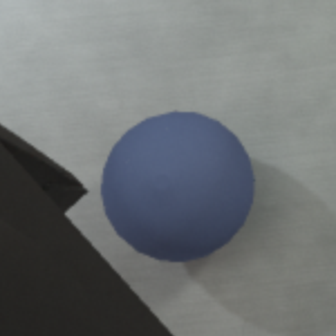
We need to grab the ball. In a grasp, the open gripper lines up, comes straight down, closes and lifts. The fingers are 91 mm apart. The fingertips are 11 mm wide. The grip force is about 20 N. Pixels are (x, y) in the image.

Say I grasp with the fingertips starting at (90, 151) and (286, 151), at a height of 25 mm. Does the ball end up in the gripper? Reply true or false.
true
